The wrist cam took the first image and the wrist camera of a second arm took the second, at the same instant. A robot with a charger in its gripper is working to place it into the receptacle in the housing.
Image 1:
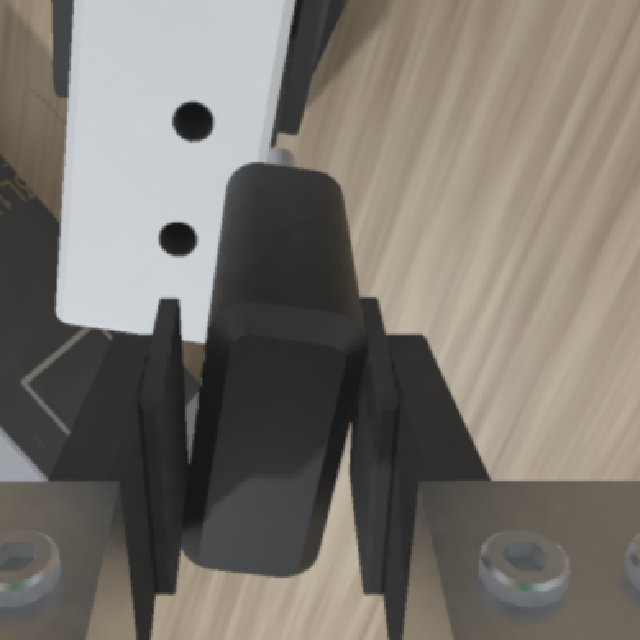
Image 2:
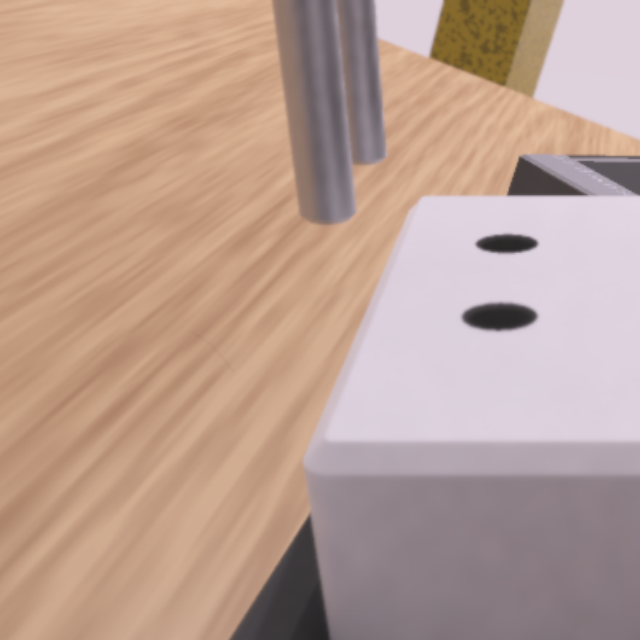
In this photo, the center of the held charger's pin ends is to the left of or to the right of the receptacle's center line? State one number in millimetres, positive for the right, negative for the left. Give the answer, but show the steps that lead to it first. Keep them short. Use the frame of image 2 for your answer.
Tip at (348,186), receptacle at (503,276)
Gap along the axis ≈ 7.5 mm
Pushed straight in, it lands at (357,271)
Its miss has a component of 145.7 px to the left
Scale that way ≈ 11.2 px/mm
Offset = 145.7 / 11.2 = 13.0 mm
Final answer: -13.0
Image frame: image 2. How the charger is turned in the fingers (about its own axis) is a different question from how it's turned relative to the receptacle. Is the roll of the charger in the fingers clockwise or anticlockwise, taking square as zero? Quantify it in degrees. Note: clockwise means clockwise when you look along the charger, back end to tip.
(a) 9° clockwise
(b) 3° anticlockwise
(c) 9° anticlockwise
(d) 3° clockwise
a
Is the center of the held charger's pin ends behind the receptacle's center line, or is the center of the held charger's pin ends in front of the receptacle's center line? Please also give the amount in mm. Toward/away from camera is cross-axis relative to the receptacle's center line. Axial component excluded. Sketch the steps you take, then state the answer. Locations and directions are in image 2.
Image 2: tip at (348,186), receptacle at (503,276)
Image 1: tip at (270,223), receptacle at (185,182)
Let g be the gap along the axis, d the offset away from image 2's camera, and s the offset to the right in image 2
s ≈ -13.0 mm
In image 2 it looks 7.7 mm out along the axis: 0.94 g + 0.33 d + 0.03 s = 7.7
In image 1 it looks 3.0 mm out along the axis: 0.37 g + 0.91 d + 0.18 s = 3.0
Solving: g = 7.6 mm, d = 2.8 mm
Final answer: Behind, 2.8 mm
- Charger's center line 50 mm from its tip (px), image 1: (267,422)
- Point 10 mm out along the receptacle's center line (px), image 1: (180,208)
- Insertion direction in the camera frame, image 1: [0.00, -0.51, 0.86]
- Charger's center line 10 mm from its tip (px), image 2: (335,59)
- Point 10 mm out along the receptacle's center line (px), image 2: (501,160)
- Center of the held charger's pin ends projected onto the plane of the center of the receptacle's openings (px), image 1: (270,203)
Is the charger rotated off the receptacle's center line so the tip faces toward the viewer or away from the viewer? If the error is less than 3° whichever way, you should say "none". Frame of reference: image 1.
none
